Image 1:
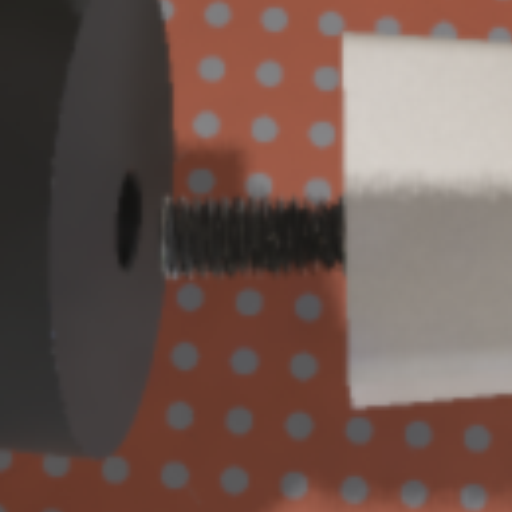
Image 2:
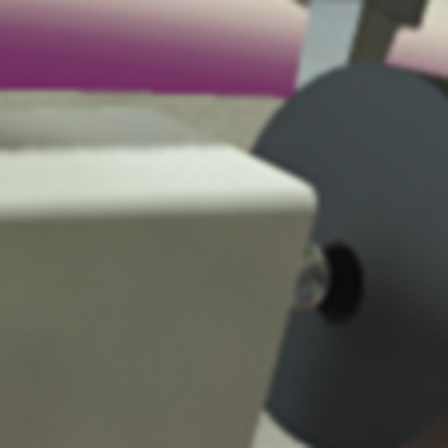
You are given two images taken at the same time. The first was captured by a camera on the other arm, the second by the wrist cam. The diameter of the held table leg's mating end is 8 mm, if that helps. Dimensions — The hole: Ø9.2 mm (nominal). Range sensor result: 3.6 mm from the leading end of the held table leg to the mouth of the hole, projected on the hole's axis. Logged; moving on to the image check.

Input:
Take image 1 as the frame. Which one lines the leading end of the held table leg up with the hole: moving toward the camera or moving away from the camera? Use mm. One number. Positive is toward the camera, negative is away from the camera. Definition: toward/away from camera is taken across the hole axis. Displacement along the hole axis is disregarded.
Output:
-1

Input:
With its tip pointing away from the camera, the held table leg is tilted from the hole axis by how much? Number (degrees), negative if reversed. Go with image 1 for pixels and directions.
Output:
-3

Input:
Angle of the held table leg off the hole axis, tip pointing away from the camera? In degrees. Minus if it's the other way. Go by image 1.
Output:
-3

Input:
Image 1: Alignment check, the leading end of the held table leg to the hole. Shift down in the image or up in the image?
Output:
up

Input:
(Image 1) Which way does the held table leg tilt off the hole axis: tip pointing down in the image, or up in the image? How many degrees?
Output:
5° down

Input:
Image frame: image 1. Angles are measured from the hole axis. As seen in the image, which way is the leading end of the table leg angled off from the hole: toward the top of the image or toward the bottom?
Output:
bottom
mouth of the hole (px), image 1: [129, 221]
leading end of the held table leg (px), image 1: [165, 238]
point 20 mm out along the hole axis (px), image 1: [343, 234]
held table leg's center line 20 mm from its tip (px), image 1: [382, 233]
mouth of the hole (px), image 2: [334, 283]
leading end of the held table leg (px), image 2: [304, 273]
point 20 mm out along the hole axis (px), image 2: [193, 274]
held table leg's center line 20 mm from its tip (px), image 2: [167, 278]
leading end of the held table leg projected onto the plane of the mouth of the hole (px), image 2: [327, 275]
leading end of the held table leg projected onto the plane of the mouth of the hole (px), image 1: [126, 235]
